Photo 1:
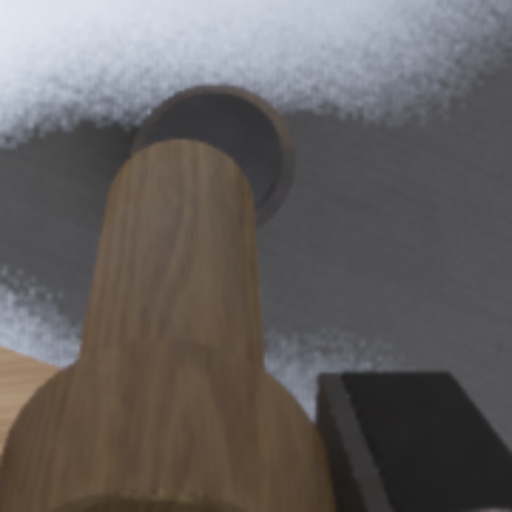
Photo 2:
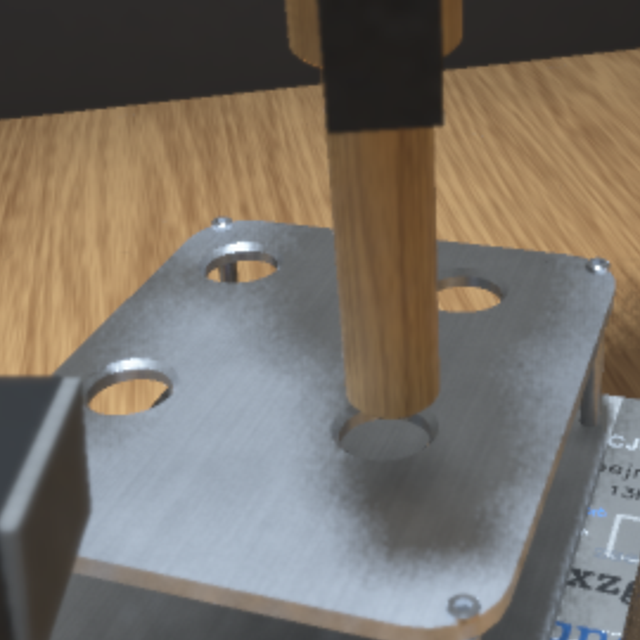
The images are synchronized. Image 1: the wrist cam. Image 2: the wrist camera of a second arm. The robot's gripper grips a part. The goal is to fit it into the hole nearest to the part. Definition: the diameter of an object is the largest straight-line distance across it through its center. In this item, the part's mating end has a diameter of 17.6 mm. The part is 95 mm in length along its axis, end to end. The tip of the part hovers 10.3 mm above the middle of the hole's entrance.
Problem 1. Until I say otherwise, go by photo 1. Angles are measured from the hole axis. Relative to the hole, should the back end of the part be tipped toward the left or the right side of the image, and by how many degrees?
Toward the right side, 4 degrees
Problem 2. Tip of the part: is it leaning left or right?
Right.
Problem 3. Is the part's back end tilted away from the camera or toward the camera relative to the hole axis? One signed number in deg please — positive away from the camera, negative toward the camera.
-1
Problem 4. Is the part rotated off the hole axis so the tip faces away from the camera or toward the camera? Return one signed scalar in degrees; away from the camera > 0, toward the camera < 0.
1
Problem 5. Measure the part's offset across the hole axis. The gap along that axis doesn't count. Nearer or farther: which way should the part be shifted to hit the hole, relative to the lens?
Nearer
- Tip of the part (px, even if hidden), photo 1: (180, 204)
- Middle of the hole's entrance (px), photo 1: (213, 164)
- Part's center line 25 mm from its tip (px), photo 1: (176, 280)
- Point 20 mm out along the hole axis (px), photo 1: (225, 217)
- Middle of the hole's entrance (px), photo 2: (384, 427)
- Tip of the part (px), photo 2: (393, 396)
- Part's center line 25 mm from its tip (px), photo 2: (387, 285)
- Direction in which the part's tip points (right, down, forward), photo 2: [0.05, 0.81, 0.58]
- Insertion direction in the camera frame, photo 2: [0.05, 0.85, 0.52]
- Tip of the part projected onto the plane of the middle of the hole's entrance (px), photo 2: (395, 441)
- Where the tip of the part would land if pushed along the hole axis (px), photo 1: (176, 177)
